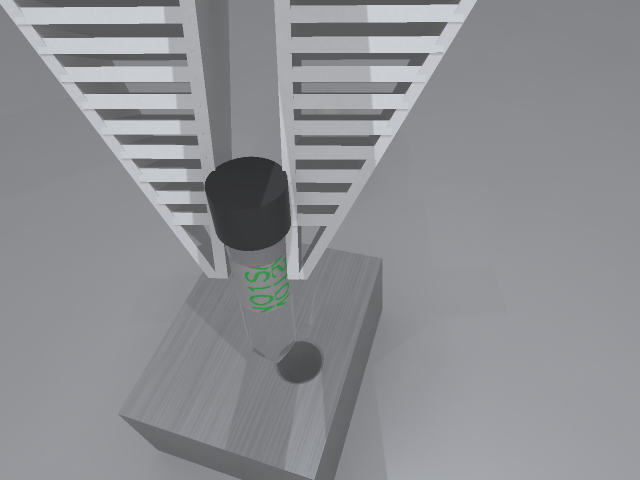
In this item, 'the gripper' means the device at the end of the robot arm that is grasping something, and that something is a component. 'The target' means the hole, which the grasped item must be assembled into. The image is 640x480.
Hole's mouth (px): (299, 360)
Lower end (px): (276, 358)
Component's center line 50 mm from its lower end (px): (253, 223)
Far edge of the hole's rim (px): (292, 341)
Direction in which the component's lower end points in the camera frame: [0.02, 0.69, 0.72]
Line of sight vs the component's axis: 30 degrees
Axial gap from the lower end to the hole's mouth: 9.3 mm
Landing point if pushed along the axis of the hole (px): (281, 373)
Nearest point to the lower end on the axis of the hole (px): (294, 344)

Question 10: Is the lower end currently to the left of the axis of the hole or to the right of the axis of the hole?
Left

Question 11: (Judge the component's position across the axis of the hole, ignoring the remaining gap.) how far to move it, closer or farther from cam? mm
farther, 2.1 mm

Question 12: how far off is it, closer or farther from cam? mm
closer, 2.1 mm

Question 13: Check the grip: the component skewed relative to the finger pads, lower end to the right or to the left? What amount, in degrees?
0 degrees
